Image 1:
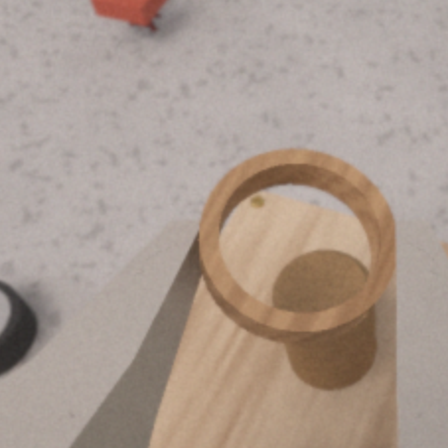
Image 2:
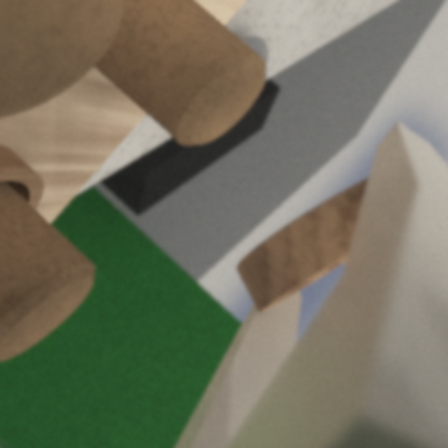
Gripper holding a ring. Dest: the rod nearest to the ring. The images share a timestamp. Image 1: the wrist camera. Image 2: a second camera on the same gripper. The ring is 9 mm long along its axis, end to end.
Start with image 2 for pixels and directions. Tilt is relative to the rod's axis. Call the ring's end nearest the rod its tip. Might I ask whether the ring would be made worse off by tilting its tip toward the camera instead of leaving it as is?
No
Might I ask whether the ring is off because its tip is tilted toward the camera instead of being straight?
No
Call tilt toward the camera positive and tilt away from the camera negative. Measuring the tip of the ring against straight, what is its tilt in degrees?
-3.0°
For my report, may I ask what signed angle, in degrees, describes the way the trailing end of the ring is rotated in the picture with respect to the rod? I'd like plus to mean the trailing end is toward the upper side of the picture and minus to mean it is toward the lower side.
-18.1°
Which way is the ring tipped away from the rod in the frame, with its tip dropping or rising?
rising
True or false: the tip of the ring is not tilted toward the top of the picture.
False
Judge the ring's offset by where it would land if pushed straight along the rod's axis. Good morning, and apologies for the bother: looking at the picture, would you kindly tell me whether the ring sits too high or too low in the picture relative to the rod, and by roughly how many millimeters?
Too low, by 3.8 mm
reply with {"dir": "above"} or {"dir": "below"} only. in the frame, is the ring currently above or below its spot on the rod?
{"dir": "below"}
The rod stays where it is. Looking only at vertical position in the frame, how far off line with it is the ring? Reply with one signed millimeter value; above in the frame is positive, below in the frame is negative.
-3.8 mm
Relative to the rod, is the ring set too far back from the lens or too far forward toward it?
Too far forward toward the lens, 10.6 mm.
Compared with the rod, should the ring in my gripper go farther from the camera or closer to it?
It should go farther from the camera.
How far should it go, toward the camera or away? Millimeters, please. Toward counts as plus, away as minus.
-10.6 mm
